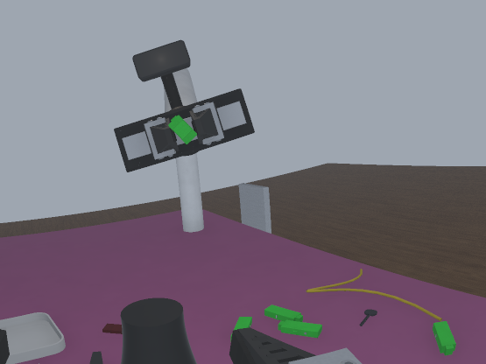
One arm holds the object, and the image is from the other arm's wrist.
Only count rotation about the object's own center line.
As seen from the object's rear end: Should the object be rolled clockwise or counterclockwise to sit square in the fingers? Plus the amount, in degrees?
counterclockwise, 27 degrees
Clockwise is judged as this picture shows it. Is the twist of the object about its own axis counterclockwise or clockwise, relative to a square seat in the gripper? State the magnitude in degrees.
counterclockwise, 27 degrees
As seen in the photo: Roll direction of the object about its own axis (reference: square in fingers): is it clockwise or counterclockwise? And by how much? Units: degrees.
counterclockwise, 27 degrees
